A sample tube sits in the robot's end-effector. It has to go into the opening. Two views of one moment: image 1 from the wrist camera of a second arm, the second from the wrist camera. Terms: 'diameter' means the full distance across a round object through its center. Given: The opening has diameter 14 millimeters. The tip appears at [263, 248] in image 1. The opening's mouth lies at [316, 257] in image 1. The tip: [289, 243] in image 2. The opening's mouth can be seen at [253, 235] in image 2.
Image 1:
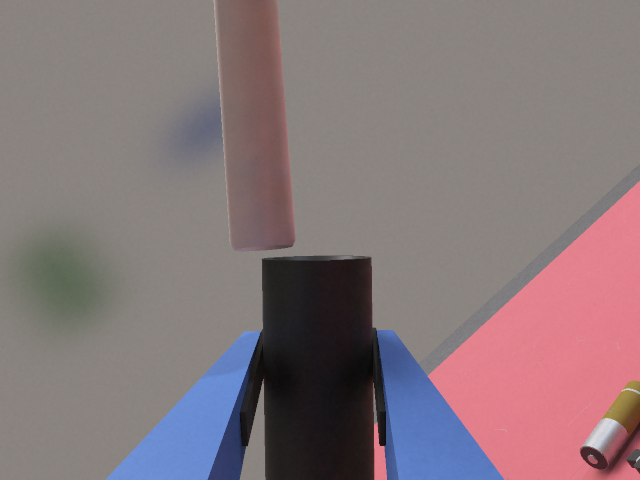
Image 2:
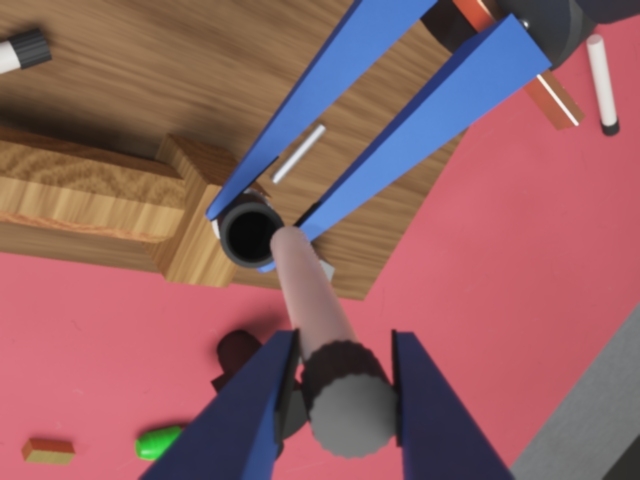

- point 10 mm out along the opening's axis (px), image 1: [315, 200]
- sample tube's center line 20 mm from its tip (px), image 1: [255, 129]
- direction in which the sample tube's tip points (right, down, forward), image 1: [0.08, 0.99, -0.09]
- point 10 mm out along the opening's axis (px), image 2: [255, 240]
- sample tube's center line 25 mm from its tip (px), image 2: [298, 268]
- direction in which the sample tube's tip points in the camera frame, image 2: [-0.14, -0.24, 0.96]
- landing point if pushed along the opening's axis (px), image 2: [288, 242]
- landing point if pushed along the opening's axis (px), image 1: [263, 260]
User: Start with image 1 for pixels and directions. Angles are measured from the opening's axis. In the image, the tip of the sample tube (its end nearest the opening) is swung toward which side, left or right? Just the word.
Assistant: right
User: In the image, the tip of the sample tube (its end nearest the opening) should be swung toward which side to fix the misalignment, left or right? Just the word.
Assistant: left
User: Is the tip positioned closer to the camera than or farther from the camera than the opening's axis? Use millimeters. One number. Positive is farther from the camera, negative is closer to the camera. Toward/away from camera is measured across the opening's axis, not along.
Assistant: -5.2
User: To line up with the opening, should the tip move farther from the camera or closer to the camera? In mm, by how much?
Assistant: 5.2 mm farther
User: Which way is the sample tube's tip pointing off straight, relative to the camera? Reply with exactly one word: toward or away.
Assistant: toward
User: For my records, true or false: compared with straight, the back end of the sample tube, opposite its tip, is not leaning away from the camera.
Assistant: False
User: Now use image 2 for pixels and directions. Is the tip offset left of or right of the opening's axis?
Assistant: right
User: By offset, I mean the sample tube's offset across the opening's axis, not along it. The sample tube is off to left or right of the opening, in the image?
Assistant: Right
